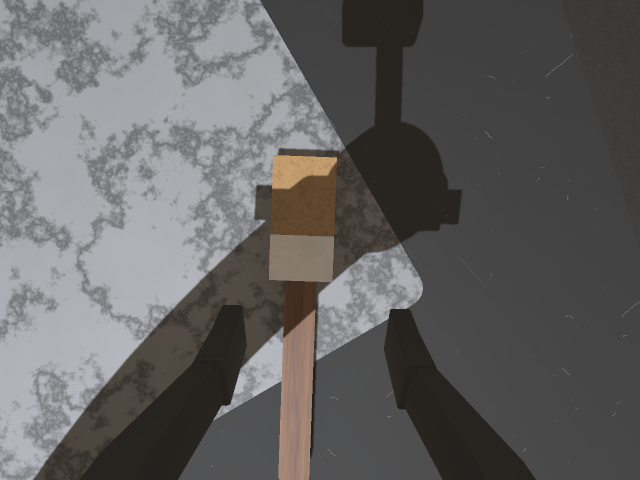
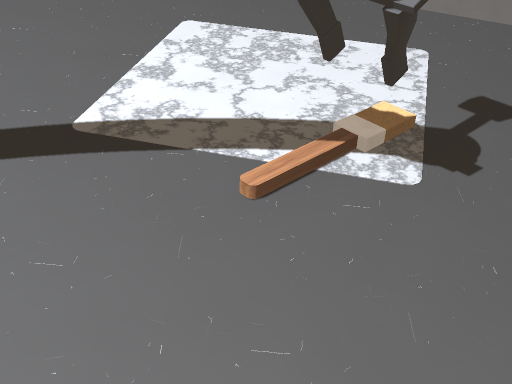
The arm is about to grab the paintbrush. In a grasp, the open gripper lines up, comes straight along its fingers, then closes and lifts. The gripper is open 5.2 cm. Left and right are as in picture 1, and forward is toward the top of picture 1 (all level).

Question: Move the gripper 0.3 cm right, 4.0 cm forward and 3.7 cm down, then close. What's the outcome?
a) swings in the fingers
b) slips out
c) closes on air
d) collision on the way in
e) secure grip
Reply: c

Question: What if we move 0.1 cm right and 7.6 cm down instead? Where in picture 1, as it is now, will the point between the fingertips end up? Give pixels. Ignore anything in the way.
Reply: (318, 289)

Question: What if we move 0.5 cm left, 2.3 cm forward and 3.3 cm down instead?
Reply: (305, 259)

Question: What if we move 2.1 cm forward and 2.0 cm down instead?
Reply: (316, 266)

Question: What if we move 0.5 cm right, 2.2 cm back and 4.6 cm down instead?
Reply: (327, 342)
